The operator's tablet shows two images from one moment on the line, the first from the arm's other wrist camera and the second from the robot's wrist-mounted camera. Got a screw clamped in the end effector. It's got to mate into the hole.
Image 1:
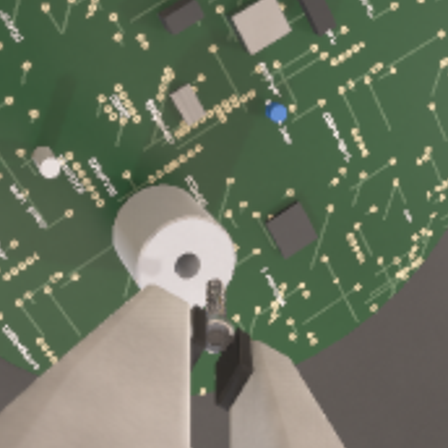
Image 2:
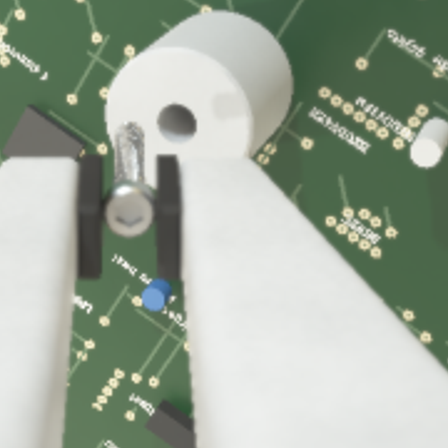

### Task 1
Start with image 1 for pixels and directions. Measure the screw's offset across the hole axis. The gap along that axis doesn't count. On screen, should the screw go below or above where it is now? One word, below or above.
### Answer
above

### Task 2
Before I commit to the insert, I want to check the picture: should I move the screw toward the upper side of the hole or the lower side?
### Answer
Move it toward the upper side in the picture.

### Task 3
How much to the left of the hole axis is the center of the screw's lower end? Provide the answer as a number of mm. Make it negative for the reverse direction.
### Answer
-2.8

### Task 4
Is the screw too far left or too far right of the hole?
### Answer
right

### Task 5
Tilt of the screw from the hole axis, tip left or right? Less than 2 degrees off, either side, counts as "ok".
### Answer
Right

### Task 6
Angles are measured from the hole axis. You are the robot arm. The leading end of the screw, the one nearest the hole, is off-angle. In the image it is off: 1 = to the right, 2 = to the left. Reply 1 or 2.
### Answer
1

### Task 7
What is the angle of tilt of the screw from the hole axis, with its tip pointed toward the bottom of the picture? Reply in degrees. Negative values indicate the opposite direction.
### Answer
+9

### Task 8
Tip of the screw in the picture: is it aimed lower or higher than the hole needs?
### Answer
lower
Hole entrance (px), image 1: (187, 265)
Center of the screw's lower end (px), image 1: (215, 287)
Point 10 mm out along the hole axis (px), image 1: (207, 291)
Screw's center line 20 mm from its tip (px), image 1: (215, 327)
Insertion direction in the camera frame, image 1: [-0.32, -0.45, 0.83]
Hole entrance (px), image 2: (176, 123)
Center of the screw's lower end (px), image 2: (129, 134)
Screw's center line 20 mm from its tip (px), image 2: (129, 198)
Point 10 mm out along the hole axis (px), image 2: (144, 153)
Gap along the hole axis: 5.2 mm
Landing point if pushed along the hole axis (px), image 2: (146, 119)
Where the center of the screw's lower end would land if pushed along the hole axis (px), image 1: (204, 274)

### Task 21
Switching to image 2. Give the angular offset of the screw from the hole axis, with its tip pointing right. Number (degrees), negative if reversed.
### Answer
-21
